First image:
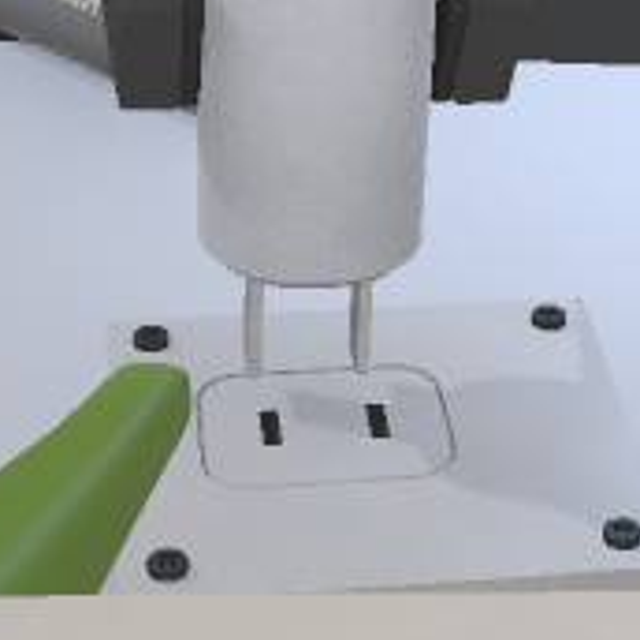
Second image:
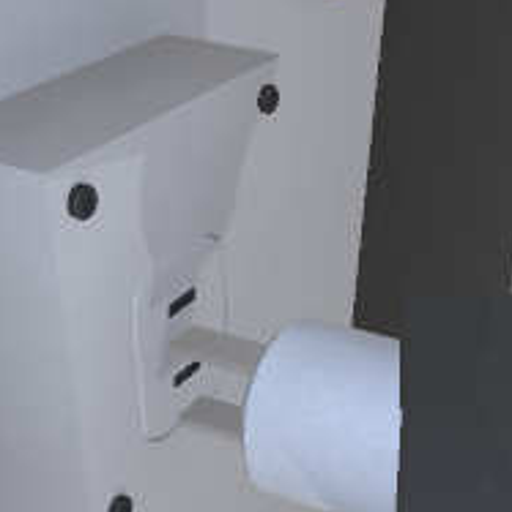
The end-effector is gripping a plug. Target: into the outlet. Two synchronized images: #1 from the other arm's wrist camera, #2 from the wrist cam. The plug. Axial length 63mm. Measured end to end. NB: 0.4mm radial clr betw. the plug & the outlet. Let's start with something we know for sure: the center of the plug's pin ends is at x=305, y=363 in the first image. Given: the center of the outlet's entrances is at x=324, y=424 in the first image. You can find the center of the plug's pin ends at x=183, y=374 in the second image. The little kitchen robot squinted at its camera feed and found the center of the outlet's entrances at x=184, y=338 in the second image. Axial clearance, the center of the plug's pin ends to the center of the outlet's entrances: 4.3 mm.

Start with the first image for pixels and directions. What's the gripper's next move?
Move the plug 2 mm right and 7 mm towards the camera. Then guide it straight in.
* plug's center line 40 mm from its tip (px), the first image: x=315, y=57
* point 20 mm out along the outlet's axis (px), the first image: x=324, y=278
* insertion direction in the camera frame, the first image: [-0.05, 0.85, 0.53]
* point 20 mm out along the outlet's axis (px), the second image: x=298, y=372
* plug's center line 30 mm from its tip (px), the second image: x=363, y=426
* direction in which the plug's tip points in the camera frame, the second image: [-0.90, -0.24, 0.36]
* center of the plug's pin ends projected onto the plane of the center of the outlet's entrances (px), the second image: x=159, y=367
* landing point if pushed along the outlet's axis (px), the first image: x=305, y=393
